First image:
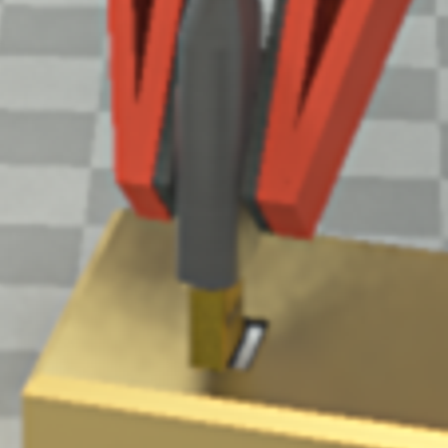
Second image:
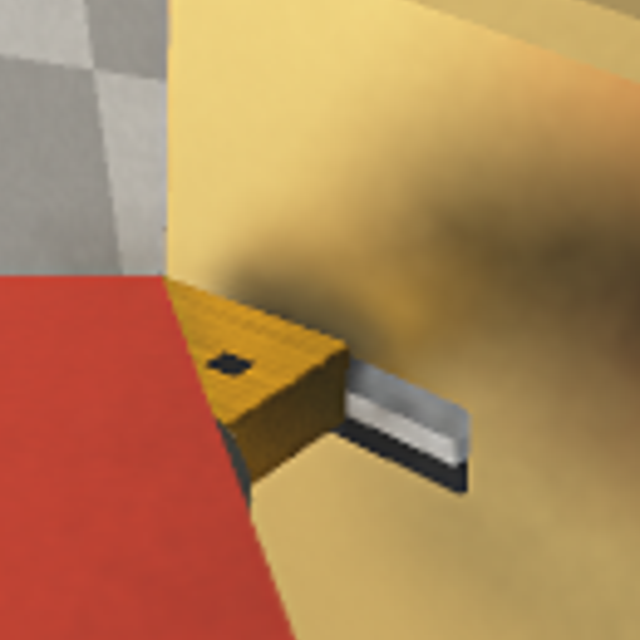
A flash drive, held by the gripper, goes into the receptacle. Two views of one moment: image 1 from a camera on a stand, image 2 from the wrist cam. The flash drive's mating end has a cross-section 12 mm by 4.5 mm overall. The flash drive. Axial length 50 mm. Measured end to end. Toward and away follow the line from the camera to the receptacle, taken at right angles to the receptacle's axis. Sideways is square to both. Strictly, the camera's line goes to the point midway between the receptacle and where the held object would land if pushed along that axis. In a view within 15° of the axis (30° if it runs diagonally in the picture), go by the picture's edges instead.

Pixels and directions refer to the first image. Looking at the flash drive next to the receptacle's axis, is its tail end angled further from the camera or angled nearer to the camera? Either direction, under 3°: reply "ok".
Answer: further

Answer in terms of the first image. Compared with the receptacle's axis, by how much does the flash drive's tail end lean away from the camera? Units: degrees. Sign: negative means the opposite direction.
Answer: +6.7

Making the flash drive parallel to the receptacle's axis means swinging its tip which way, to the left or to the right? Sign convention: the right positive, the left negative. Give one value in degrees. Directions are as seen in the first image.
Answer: +0.2

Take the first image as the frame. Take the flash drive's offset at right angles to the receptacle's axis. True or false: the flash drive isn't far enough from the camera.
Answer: True

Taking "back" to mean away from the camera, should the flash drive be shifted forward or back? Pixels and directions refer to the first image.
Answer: back

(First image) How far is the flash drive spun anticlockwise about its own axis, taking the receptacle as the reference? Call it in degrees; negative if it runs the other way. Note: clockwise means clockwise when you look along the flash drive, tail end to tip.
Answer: -0.1

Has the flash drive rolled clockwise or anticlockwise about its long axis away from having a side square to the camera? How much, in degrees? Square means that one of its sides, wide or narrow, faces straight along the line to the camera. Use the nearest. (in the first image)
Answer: clockwise, 12.5°

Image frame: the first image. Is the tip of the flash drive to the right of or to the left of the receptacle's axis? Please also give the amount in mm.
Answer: left, 3.3 mm

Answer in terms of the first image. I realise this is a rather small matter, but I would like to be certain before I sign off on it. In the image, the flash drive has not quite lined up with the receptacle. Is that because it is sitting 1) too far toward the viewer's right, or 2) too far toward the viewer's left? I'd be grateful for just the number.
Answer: 2
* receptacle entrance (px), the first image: (241, 342)
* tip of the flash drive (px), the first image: (215, 351)
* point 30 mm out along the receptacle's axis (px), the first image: (245, 135)
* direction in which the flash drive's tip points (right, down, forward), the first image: [0.03, 0.93, 0.35]
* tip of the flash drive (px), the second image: (251, 345)
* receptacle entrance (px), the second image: (370, 408)
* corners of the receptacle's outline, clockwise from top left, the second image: (279, 322), (471, 411), (466, 498), (276, 406)
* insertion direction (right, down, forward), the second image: [0.71, -0.27, 0.65]
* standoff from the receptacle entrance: 2.1 mm
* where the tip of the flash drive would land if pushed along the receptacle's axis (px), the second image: (278, 331)
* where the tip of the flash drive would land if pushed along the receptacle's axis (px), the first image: (215, 365)
